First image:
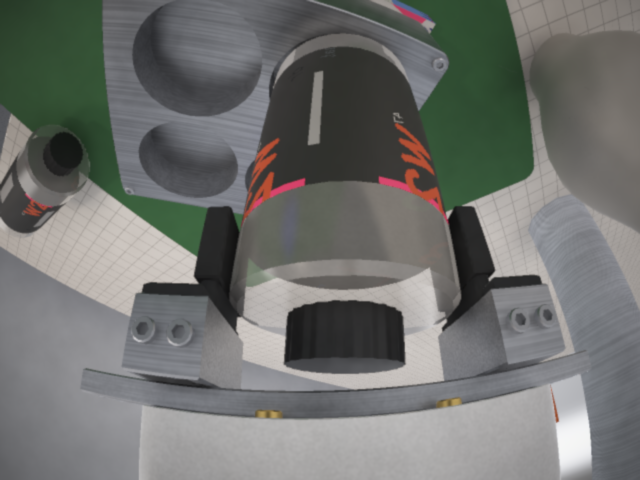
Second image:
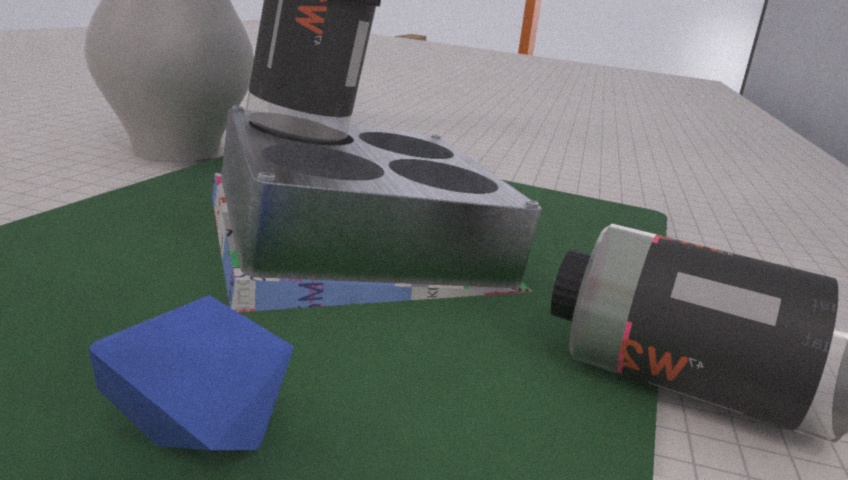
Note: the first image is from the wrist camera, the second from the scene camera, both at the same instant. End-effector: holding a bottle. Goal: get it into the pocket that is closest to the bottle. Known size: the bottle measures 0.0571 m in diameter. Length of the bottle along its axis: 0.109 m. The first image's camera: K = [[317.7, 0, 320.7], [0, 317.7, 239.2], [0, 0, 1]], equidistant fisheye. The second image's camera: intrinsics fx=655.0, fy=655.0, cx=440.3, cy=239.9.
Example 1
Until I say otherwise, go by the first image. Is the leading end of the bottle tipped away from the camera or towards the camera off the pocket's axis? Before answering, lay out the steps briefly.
If it were straight, the bottle would be seen about 31° from end-on
It's seen about 33° from end-on
Its rear end leans 33 - 31 = 2° away from the camera, so its leading end points towards the camera
Answer: Towards
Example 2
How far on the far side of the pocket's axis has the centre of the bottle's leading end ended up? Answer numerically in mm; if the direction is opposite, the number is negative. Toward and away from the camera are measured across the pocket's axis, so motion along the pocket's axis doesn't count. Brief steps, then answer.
The first image: leading end at (341, 91), pocket at (335, 94)
The second image: leading end at (296, 126), pocket at (302, 130)
Let g be the gap along the axis, d the offset away from the first image's camera, and s the offset to the right in the first image
s ≈ 2.8 mm
In the first image it looks -1.1 mm out along the axis: 0.52 g + 0.85 d - 0.02 s = -1.1
In the second image it looks 1.8 mm out along the axis: 0.98 g + 0.12 d + 0.16 s = 1.8
Solving: g = 1.7 mm, d = -2.2 mm
Answer: -2.2
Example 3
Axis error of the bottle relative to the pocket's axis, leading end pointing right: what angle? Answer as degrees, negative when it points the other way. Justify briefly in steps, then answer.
Leading end at (341, 91)
50 mm back along its center line: (344, 176)
If it were straight, that would be at (351, 172)
The difference has a component of 7.4 px left
At about 3.14 px/mm, that's 7.4 / 3.14 = 2.4 mm
Its rear end leans asin(2.4 / 50) = 3° that way, so its leading end points right
Answer: 3
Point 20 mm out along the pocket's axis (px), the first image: (338, 120)
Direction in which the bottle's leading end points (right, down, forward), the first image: [0.03, -0.86, 0.51]
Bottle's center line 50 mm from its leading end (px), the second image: (314, 36)
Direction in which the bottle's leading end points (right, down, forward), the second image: [-0.26, 0.91, 0.33]
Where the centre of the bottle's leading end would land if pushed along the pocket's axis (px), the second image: (296, 129)
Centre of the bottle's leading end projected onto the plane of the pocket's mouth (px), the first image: (341, 89)
